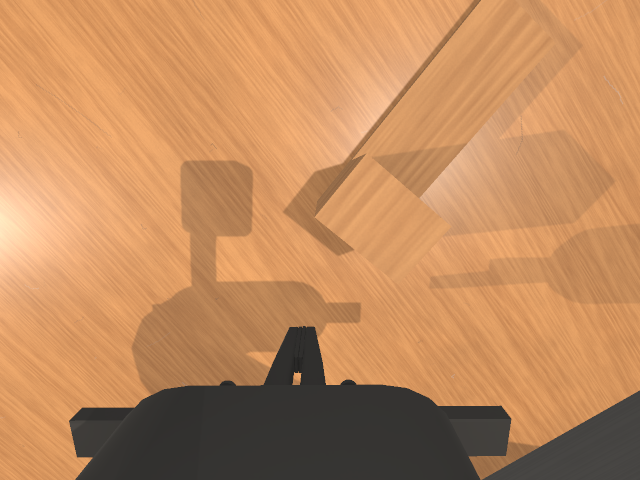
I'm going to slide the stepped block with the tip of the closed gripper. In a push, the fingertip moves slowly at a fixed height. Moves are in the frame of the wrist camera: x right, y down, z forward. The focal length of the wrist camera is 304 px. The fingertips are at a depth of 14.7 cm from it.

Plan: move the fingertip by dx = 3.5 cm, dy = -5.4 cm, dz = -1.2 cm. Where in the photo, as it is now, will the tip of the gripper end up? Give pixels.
[378, 221]

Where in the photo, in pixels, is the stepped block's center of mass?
[402, 164]

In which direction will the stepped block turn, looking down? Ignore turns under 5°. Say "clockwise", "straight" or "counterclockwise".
straight
